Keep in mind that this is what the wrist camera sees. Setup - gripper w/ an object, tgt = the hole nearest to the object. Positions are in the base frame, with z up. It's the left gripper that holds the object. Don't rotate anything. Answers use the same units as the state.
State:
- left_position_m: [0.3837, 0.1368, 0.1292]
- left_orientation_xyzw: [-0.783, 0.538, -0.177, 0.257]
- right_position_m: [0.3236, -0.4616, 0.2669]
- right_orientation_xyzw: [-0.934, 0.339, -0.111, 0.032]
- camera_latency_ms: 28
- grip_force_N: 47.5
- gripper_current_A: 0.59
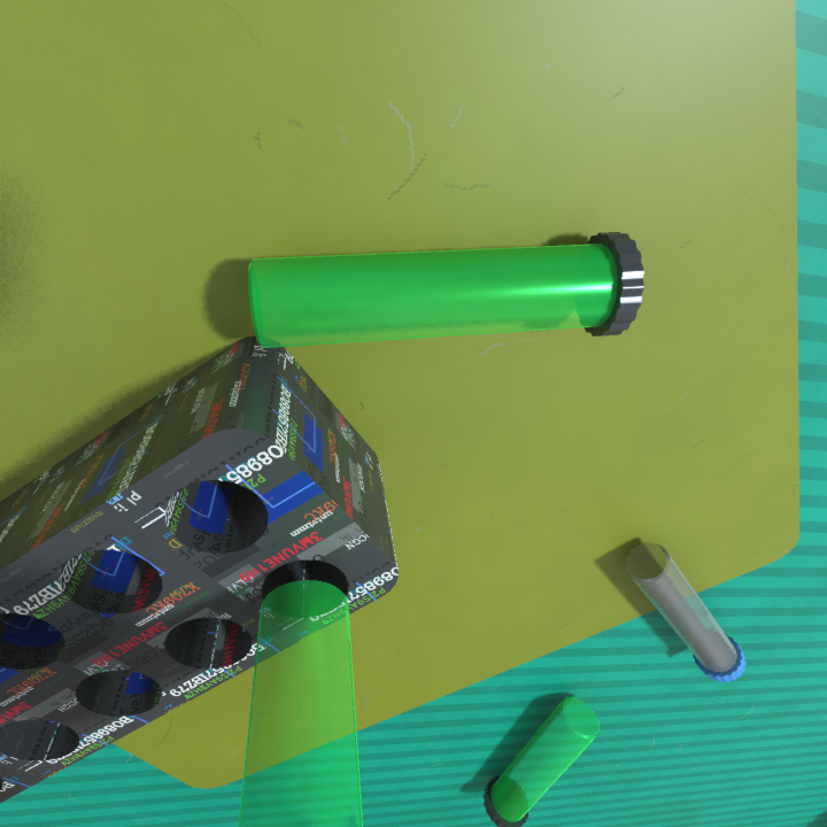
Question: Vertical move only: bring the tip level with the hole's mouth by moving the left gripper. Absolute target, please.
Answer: [0.3837, 0.1368, 0.1231]
